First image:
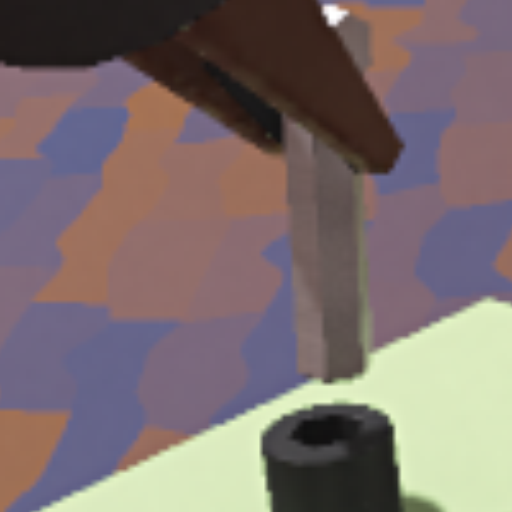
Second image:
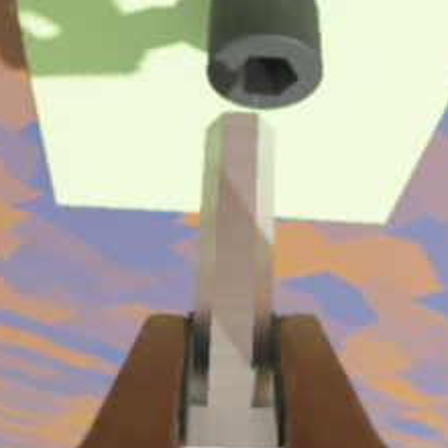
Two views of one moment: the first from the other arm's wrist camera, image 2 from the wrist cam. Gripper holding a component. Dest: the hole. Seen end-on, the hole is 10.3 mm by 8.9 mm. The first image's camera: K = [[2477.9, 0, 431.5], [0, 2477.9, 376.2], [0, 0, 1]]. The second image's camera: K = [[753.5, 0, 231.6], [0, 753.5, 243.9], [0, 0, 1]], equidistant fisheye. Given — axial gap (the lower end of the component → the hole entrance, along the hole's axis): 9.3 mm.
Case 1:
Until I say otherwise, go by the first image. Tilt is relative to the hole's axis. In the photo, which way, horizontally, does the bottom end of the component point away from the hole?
Left

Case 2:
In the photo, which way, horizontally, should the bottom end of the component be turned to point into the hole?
Right

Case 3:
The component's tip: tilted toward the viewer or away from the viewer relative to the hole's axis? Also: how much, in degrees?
2.4° toward

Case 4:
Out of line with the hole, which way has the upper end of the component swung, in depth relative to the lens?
Away from the lens

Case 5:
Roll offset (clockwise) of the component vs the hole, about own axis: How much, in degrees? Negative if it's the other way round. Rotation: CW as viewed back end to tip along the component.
-5.1

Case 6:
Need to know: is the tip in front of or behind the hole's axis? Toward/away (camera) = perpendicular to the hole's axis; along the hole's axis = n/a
in front

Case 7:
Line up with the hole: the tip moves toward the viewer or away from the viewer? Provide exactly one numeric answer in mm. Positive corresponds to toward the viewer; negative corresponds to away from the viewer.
-2.7
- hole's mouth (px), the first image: (326, 430)
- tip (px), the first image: (335, 371)
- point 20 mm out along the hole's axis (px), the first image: (306, 288)
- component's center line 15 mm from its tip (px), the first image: (329, 260)
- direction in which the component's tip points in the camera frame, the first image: [0.04, 0.93, 0.37]
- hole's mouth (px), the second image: (265, 76)
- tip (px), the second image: (240, 125)
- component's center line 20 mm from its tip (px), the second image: (235, 258)
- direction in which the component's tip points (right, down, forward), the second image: [0.04, -0.92, 0.38]
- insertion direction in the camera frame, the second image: [0.02, -0.89, 0.46]
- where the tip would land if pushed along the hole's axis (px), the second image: (241, 74)
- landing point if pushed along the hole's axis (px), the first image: (344, 437)
